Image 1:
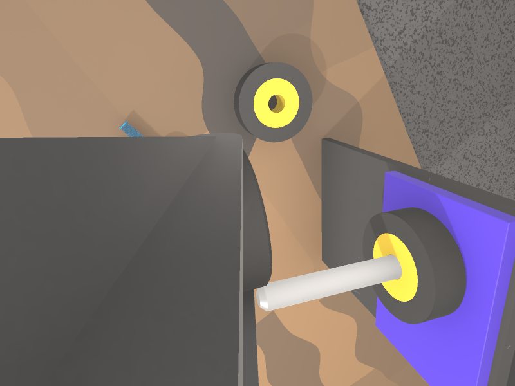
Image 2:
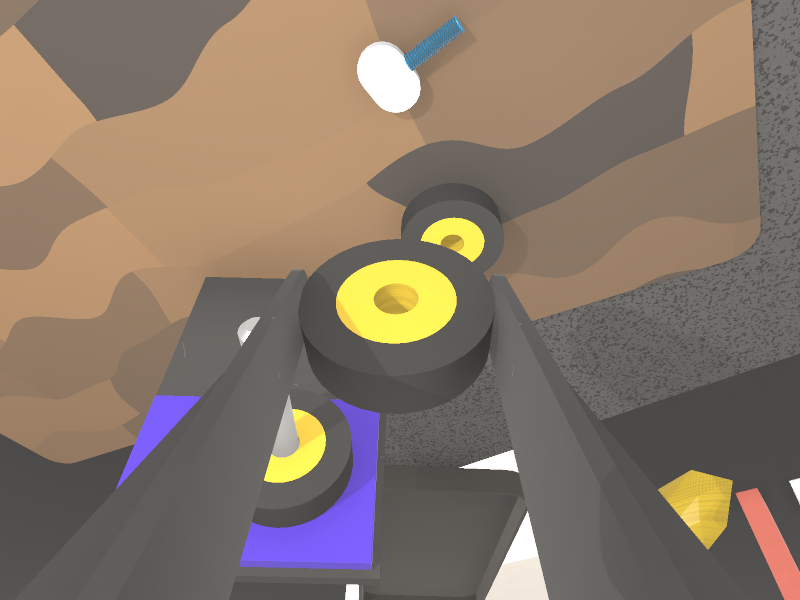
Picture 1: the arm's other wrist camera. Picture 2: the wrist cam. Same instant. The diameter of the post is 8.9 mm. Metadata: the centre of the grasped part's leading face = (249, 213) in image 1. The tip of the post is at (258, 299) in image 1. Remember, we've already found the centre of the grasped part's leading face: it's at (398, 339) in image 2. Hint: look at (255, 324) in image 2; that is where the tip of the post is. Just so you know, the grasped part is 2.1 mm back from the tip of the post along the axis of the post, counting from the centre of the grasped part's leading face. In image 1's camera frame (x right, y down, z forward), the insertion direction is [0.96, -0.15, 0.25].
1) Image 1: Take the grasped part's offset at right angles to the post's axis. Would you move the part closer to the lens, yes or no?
No
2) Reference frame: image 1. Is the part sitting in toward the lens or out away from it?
in
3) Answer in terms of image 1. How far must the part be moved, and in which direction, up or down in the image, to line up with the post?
26.1 mm down
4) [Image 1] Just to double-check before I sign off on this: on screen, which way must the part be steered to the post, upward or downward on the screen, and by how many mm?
Downward, 26.1 mm
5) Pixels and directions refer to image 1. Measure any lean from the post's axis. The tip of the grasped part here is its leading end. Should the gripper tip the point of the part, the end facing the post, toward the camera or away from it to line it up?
Away from it
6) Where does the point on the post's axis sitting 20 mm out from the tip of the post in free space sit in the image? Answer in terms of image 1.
(198, 313)
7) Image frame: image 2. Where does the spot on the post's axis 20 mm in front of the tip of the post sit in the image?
(239, 259)
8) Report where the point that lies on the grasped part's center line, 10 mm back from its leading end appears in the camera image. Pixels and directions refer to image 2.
(396, 308)
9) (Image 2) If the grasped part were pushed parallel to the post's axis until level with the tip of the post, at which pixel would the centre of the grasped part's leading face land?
(397, 345)
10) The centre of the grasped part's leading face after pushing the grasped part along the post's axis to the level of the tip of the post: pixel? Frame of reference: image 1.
(256, 212)
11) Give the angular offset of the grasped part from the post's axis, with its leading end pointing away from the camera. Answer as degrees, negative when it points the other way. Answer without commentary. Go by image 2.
-1
